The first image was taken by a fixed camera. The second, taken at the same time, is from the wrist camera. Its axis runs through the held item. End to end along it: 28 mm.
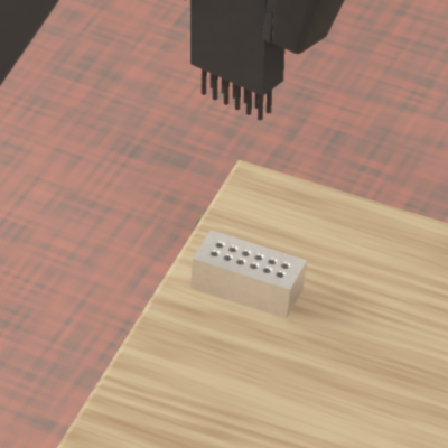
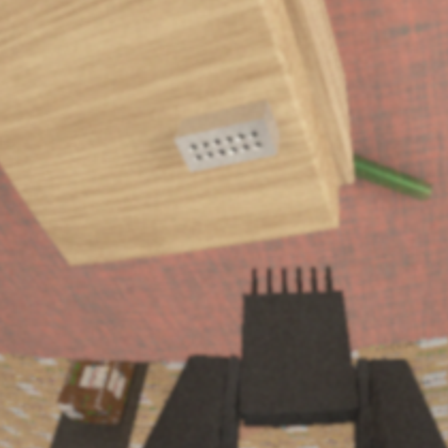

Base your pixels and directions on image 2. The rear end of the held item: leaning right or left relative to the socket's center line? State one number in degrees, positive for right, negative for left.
5.0
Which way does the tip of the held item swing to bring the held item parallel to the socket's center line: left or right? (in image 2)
right
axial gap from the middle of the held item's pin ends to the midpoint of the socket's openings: 21.9 mm
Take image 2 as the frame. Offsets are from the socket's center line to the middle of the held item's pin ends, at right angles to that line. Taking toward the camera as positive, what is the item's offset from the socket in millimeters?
-9.1 mm
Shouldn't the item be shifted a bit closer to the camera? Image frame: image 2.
Yes
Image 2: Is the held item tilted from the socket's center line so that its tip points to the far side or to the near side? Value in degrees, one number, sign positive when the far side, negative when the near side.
-0.2
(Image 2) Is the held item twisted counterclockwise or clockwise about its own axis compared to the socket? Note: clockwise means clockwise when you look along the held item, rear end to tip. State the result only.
clockwise
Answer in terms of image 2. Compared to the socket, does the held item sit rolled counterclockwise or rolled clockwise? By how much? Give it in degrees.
clockwise, 16.4°
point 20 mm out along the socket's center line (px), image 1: (258, 174)
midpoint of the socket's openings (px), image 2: (225, 146)
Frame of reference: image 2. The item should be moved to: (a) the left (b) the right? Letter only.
a
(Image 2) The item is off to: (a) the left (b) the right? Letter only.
b
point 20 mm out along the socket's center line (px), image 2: (207, 216)
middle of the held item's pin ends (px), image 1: (236, 102)
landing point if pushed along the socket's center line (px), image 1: (227, 195)
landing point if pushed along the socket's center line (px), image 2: (295, 193)
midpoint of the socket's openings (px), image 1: (249, 259)
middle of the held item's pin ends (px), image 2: (291, 273)
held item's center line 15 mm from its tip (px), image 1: (237, 32)
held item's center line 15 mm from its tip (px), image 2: (295, 346)
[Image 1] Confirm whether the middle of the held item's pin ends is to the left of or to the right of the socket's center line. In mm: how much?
left, 5.2 mm
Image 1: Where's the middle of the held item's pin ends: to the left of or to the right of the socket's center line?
left
